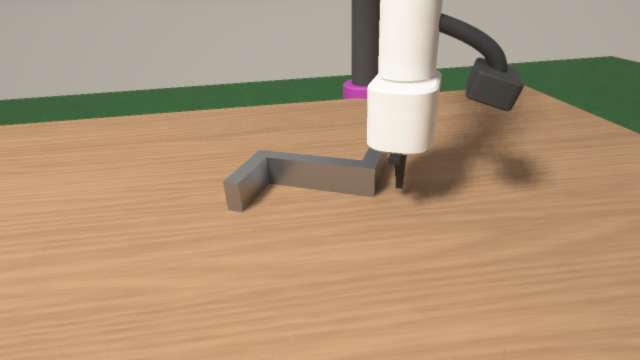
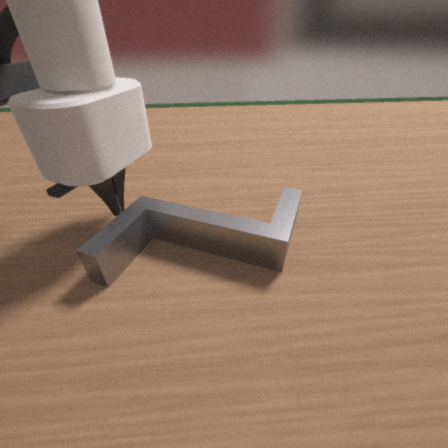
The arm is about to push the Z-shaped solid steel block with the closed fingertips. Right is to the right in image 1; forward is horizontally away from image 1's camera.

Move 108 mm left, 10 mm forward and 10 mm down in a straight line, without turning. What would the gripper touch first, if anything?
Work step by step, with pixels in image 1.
Path of the gripper's tip: (399, 186) to (298, 193)
Height above the table: 12 mm to 2 mm
After 22 mm, a finger hits the Z-shaped solid steel block at (374, 168).
Answer: The Z-shaped solid steel block
